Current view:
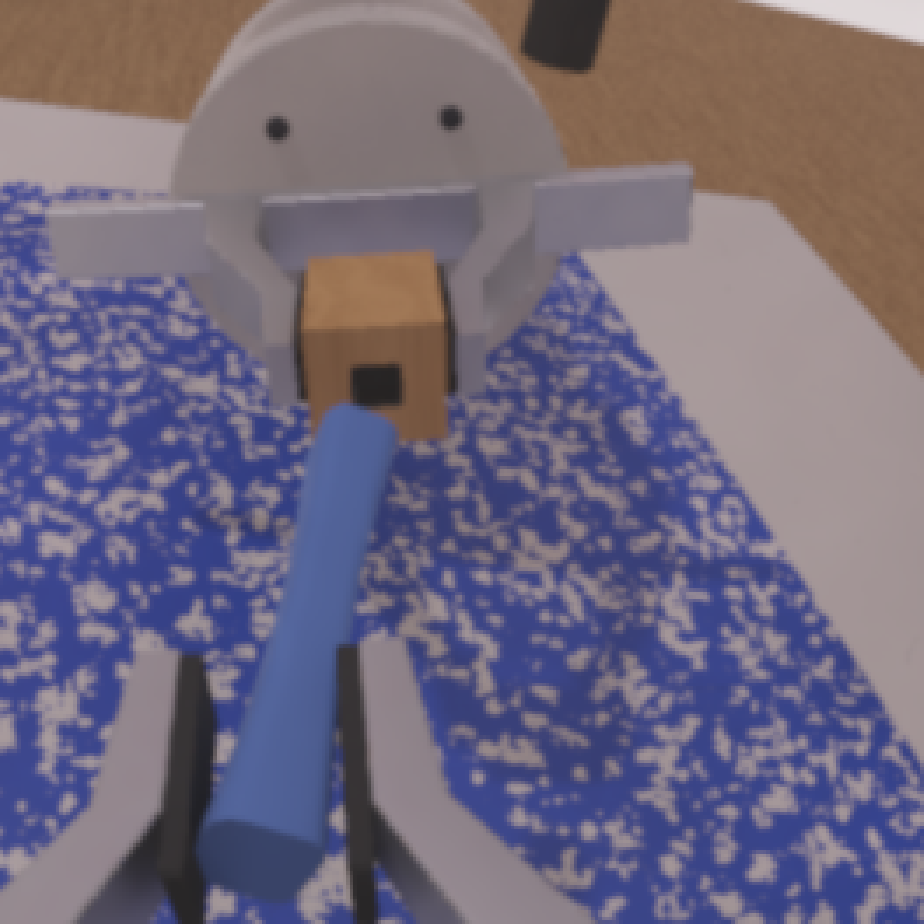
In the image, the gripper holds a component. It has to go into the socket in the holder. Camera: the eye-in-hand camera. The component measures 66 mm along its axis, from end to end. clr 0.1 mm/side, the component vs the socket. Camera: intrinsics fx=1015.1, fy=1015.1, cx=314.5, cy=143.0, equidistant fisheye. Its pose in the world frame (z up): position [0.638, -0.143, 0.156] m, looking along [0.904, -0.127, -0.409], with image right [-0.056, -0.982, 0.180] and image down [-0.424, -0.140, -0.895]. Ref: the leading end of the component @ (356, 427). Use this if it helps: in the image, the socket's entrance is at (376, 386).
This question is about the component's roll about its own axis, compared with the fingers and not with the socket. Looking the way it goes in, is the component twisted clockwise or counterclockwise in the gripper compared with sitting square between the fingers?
It's twisted clockwise in the gripper.
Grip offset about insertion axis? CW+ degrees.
+23°
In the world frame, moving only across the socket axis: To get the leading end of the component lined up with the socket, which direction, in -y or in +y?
-y
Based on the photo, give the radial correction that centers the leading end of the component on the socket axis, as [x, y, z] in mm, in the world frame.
[-0.4, -3.1, -0.7]
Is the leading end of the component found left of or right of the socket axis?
left
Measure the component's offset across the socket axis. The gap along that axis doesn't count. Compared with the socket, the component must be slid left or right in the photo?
Right
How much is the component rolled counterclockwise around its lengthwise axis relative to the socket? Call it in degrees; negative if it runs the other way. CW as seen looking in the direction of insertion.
-23
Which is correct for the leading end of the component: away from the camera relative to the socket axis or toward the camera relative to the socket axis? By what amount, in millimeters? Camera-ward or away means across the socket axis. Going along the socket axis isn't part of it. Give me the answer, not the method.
toward, 1 mm
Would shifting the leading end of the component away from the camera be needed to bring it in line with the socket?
yes
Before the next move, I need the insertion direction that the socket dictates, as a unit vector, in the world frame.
[0.99, -0.11, -0.10]
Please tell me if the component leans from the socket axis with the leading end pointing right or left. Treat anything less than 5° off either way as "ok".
right
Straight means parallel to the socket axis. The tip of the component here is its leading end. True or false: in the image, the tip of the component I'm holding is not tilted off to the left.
True
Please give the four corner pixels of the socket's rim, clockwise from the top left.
(351, 367), (400, 364), (401, 405), (354, 407)
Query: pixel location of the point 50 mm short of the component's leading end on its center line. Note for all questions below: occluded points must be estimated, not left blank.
(288, 723)
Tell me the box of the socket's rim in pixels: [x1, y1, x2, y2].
[351, 364, 401, 407]
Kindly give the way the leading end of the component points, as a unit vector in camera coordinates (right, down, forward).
[0.16, -0.32, 0.94]
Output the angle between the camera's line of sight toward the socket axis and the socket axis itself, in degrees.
32°
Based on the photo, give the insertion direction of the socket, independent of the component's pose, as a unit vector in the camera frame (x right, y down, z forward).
[0.04, -0.32, 0.95]
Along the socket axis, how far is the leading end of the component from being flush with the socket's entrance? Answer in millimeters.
12 mm
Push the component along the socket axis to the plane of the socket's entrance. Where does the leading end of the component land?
(356, 378)
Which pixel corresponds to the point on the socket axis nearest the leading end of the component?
(378, 435)
